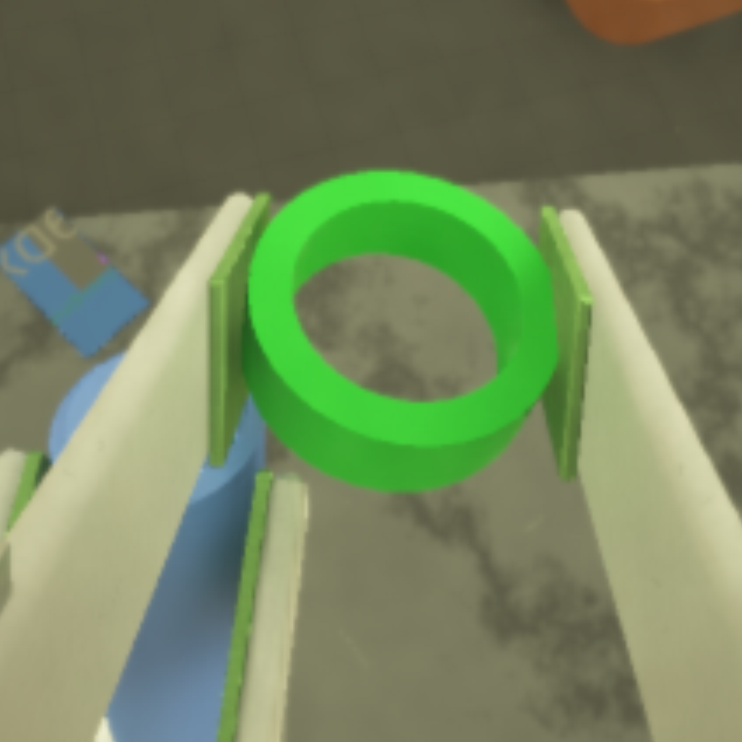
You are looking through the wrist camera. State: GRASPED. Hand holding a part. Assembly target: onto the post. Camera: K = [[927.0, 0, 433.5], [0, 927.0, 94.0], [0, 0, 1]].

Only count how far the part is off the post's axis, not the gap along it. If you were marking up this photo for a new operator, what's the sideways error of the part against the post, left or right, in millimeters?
Right, 25.7 mm
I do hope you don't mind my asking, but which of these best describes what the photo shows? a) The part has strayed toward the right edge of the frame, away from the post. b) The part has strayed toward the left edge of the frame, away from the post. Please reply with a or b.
a
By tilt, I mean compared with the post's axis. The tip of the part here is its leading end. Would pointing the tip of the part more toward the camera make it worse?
No
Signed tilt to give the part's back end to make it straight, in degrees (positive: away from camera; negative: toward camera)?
+12°
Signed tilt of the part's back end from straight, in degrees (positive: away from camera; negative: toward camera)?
-12°
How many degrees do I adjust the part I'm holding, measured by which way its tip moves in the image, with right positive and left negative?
7°
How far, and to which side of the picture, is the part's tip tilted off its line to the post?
7° to the left
